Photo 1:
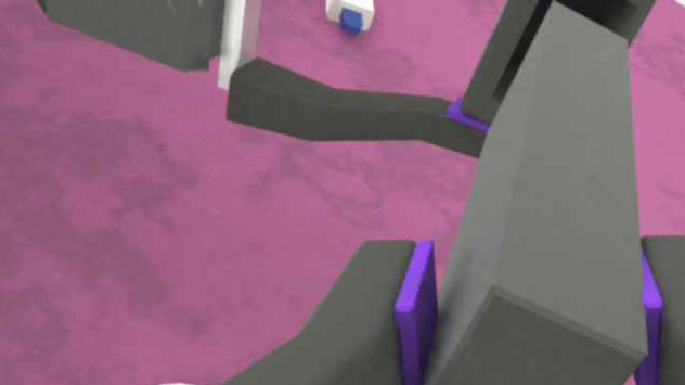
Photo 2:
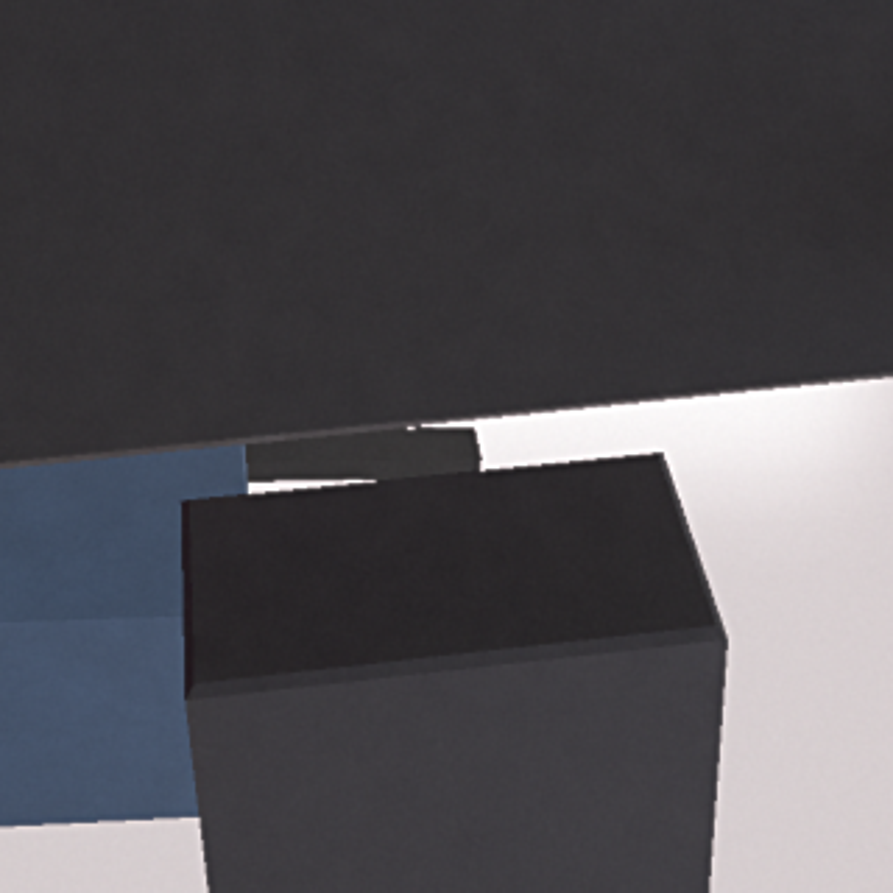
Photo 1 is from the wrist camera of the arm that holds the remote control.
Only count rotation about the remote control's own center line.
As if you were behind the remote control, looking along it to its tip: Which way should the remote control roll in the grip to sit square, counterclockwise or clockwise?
counterclockwise

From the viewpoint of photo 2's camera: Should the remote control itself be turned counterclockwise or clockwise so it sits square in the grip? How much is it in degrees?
27° clockwise

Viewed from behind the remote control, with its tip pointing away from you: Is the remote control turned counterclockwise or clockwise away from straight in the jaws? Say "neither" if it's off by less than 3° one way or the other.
clockwise

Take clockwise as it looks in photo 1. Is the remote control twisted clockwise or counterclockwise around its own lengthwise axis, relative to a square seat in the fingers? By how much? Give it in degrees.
27° clockwise
